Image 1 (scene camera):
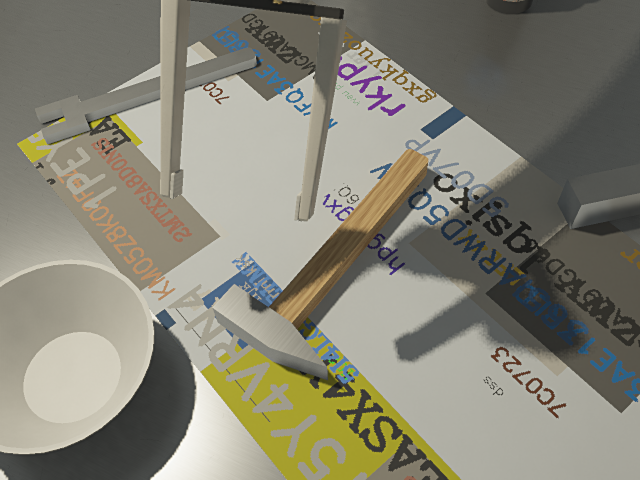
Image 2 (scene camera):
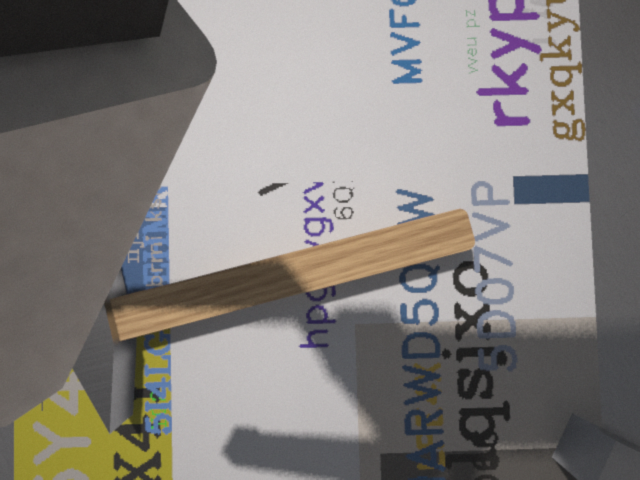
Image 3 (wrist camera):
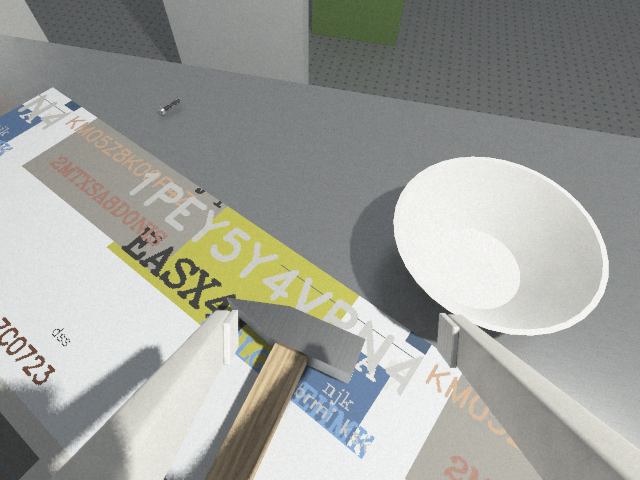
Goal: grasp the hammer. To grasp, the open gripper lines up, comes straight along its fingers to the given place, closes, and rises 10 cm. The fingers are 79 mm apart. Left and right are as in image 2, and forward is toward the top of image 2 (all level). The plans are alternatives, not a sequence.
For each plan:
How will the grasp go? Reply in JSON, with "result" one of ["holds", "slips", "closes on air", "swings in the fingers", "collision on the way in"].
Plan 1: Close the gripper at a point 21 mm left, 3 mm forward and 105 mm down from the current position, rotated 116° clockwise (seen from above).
{"result": "holds"}
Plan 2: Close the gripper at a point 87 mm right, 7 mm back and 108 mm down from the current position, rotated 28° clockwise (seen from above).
{"result": "swings in the fingers"}
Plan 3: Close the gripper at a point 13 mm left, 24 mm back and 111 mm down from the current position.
{"result": "holds"}
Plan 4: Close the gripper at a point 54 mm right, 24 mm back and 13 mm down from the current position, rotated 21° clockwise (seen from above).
{"result": "closes on air"}
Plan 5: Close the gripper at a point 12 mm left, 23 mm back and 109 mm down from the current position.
{"result": "holds"}
